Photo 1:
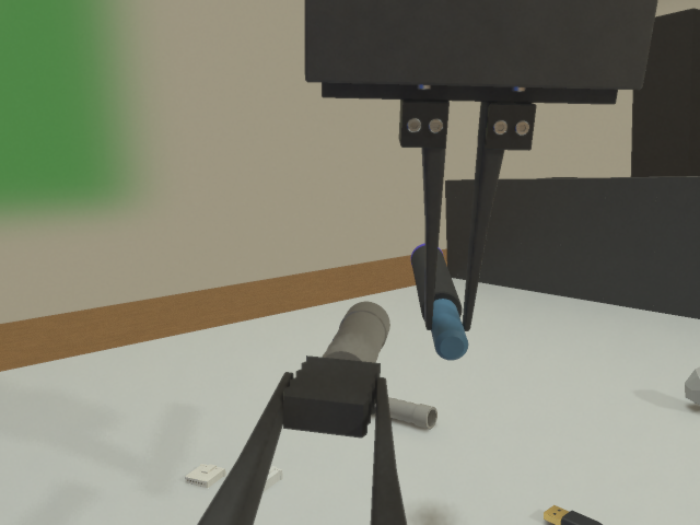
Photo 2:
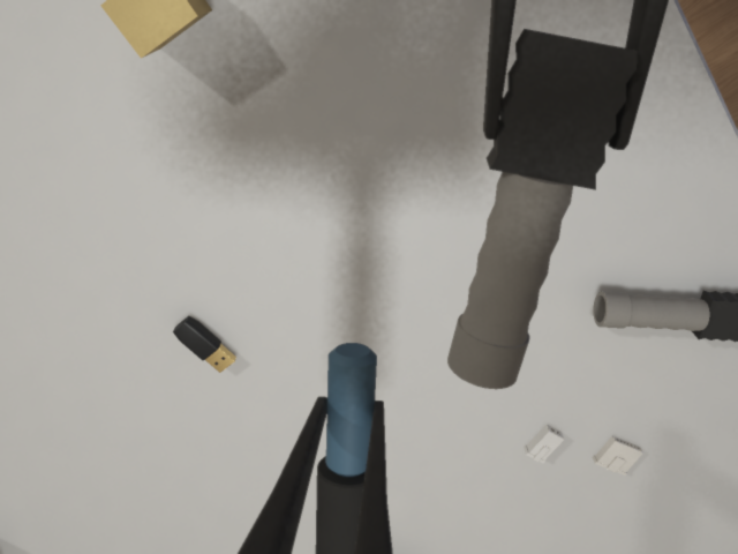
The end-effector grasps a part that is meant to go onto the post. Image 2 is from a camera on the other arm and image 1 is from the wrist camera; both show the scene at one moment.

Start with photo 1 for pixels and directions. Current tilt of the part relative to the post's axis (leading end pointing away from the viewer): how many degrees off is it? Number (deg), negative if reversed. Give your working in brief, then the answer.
Leading end at [367, 323]
50 mm back along its center line: [344, 371]
If it were straight, that would be at [366, 386]
The difference has a component of 16.8 px toward the viewer
At about 2.78 px/mm, that's 16.8 / 2.78 = 6.0 mm
Its tail end leans asin(6.0 / 50) = 7° that way, so its leading end points away from the viewer
Answer: +7

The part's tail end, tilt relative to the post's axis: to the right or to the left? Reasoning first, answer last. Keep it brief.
Leading end at [367, 323]
50 mm back along its center line: [344, 371]
If it were straight, that would be at [366, 386]
The difference has a component of 18.9 px to the left
At about 3.09 px/mm, that's 18.9 / 3.09 = 6.1 mm
Its tail end leans asin(6.1 / 50) = 7° that way, so its leading end points to the right
Answer: left

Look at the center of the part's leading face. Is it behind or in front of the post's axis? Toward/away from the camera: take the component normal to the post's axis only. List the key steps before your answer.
Photo 1: leading end at [367, 323], post at [452, 347]
Photo 2: leading end at [481, 368], post at [352, 349]
Let g be the gap along the axis, d the offset away from photo 1's camera, and s the offset to the right in photo 1
s ≈ -32.5 mm
In photo 1 it looks -17.5 mm out along the axis: 0.45 g + 0.88 d + 0.13 s = -17.5
In photo 2 it looks -3.9 mm out along the axis: 0.91 g + 0.42 d - 0.04 s = -3.9
Solving: g = 1.6 mm, d = -15.9 mm
Answer: in front
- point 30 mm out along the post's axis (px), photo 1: [462, 384]
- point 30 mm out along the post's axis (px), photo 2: [356, 246]
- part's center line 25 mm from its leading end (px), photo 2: [506, 283]
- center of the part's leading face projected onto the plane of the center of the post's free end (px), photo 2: [481, 374]
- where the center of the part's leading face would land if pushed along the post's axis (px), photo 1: [367, 321]

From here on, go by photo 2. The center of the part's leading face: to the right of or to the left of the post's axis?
right
